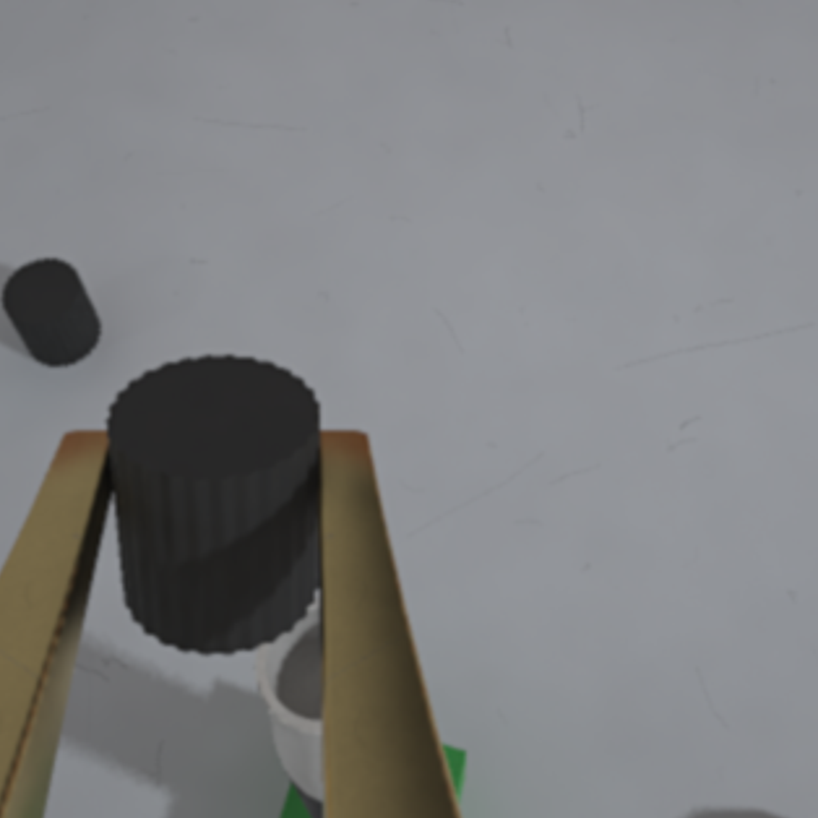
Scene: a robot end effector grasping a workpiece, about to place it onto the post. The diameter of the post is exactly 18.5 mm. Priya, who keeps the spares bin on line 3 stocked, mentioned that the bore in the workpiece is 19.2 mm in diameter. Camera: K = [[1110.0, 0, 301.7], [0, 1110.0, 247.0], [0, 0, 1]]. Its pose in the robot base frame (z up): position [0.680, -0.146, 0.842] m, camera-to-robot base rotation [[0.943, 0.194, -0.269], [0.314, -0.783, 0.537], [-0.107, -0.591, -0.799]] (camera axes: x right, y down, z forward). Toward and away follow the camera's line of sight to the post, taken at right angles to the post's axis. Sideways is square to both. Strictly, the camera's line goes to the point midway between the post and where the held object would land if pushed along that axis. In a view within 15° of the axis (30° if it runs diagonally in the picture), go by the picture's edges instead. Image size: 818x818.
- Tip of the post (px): x=320, y=662
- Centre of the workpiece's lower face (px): x=221, y=579
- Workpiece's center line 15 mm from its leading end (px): x=217, y=484
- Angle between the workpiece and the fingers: 90°
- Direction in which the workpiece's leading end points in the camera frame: [0.00, 0.89, 0.45]
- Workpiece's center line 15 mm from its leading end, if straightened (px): x=199, y=533
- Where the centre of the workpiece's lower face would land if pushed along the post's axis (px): x=247, y=635
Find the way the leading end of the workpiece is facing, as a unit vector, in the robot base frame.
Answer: [0.05, -0.45, -0.89]
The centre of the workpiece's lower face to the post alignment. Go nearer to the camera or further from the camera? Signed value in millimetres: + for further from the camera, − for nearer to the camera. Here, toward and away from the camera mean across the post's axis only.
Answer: -7.7
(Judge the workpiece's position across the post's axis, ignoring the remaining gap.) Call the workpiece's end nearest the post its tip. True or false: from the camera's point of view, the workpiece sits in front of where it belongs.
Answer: False
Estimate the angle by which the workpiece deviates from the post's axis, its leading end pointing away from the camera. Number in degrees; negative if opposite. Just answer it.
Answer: -23
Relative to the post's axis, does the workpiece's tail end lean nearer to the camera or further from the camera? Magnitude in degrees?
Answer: 23° further
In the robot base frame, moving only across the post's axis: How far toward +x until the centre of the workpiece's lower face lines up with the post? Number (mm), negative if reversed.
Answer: +11.0
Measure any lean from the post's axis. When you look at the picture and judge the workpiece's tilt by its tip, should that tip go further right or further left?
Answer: The tip should go further right.
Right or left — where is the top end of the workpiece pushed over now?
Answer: It is pushed over to the right.
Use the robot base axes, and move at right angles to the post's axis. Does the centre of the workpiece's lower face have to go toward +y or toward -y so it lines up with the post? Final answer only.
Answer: -y
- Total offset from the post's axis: 11.0 mm
